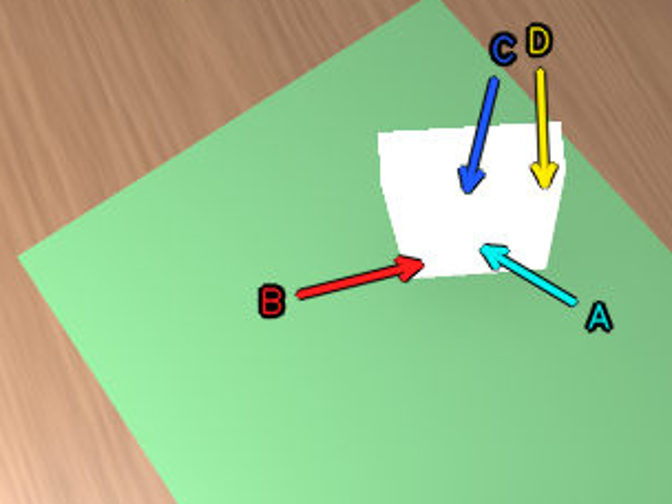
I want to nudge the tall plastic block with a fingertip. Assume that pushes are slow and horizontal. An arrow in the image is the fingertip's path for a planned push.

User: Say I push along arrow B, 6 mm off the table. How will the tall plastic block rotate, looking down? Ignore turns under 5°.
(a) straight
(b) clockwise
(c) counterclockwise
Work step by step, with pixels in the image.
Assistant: The push goes from (300, 294) to (418, 264).
In the image, it goes mostly right.
The center of mass is at (473, 210). Projected to the push's height, it's at (475, 249).
The push's line passes through the center of mass.
Pushing right, through the center of mass, slides it with almost no turn.
Answer: a
